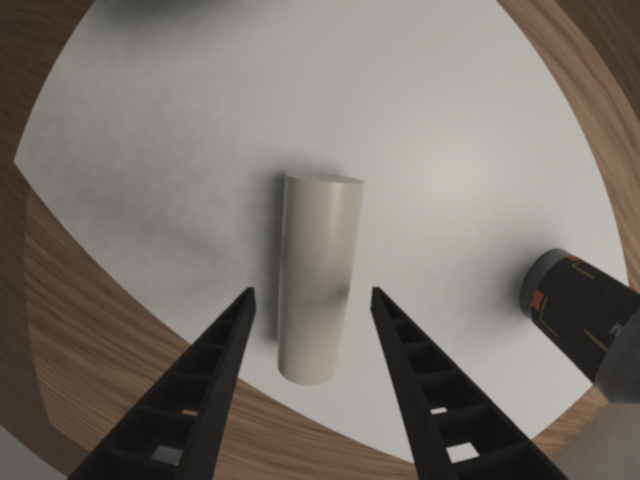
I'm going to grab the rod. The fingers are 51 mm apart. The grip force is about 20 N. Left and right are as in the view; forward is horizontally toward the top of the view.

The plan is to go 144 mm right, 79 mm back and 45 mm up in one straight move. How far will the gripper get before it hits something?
All the way
